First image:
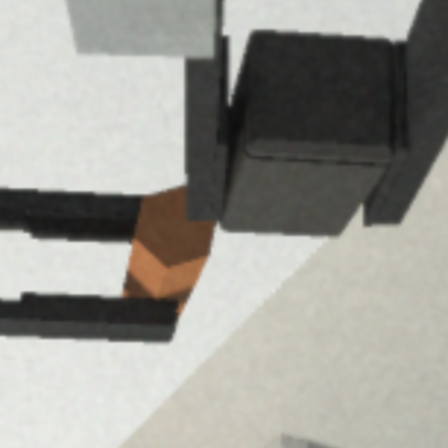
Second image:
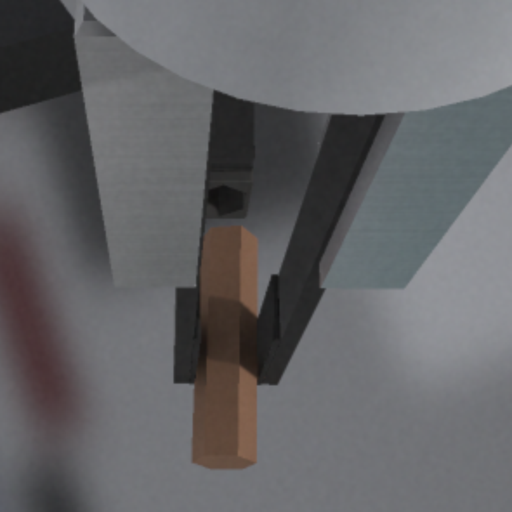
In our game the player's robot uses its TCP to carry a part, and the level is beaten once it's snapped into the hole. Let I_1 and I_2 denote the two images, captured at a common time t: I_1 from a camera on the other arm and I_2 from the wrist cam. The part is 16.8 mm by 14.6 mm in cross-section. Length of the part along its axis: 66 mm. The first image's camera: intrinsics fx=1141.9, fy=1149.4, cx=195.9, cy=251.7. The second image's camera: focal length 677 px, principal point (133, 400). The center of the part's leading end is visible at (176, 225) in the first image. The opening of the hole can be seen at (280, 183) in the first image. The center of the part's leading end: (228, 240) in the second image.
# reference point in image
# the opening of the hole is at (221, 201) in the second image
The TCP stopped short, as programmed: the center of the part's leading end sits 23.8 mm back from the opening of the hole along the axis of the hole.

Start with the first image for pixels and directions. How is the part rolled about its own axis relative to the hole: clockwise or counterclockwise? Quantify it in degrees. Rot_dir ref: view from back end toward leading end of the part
clockwise, 20 deg
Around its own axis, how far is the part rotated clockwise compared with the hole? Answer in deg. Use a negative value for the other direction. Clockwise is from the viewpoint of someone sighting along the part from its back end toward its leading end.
+20
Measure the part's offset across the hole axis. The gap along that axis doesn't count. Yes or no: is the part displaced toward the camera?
Yes
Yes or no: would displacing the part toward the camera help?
No
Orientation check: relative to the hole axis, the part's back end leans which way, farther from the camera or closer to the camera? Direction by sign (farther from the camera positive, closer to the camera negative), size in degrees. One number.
+1
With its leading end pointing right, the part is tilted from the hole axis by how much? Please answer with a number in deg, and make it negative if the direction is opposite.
+2
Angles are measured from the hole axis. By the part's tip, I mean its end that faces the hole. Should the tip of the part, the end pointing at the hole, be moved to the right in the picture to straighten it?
No
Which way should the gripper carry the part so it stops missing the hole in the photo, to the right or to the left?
It should carry it to the right.
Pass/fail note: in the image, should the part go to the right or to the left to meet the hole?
To the right
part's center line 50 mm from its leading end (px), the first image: (155, 286)
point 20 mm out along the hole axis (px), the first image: (263, 220)
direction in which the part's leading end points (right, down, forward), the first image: [0.11, -0.26, -0.96]
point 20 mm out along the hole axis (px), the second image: (221, 256)
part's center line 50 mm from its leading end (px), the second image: (224, 404)
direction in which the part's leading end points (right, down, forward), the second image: [0.06, -0.94, 0.32]
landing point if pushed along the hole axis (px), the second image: (227, 170)
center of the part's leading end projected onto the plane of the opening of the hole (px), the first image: (187, 181)
